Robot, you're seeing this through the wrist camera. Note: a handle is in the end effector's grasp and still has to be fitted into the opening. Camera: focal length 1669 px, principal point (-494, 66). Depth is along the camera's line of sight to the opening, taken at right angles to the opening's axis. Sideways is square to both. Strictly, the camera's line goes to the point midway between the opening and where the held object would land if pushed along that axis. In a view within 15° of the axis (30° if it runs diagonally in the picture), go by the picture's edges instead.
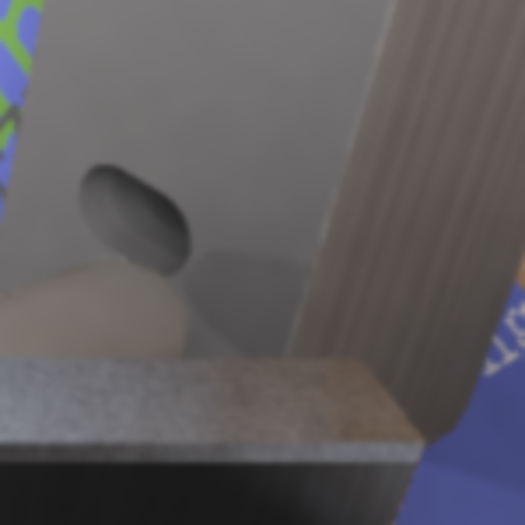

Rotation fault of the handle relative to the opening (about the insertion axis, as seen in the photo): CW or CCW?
CW
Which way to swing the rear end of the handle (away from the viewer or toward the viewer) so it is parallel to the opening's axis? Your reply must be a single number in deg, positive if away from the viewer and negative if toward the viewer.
1
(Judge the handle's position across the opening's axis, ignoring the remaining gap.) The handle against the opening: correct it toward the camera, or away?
away
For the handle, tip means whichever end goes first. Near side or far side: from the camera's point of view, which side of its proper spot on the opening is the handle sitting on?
Near side
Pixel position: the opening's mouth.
(133, 219)
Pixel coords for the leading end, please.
(162, 303)
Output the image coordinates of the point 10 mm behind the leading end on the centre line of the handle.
(89, 332)
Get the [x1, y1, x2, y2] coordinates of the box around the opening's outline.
[79, 163, 190, 275]
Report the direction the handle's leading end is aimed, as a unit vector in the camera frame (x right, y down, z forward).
[0.87, -0.21, 0.45]
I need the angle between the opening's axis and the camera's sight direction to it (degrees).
45
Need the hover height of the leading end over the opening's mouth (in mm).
3.2
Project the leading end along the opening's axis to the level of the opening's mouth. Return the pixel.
(185, 294)
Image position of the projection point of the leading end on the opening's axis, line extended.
(110, 227)
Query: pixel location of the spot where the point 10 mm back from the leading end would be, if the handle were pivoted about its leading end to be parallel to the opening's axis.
(87, 331)
